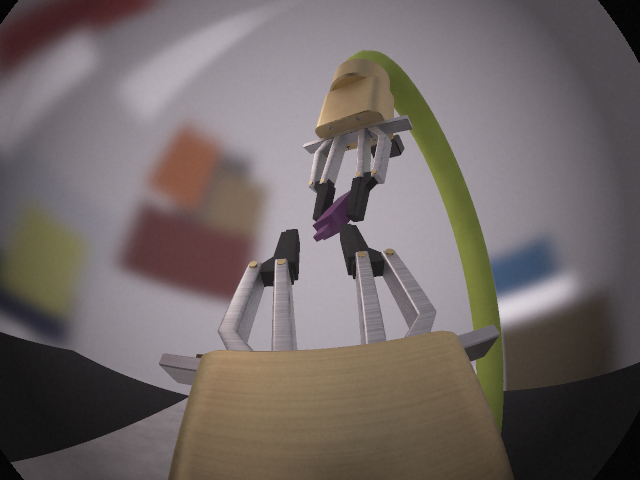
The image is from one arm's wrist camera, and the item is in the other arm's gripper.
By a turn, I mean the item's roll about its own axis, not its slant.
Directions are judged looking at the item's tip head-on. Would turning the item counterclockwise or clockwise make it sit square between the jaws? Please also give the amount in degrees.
Clockwise, 20.8°

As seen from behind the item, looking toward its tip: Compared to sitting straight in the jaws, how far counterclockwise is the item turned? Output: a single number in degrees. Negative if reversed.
-20.8
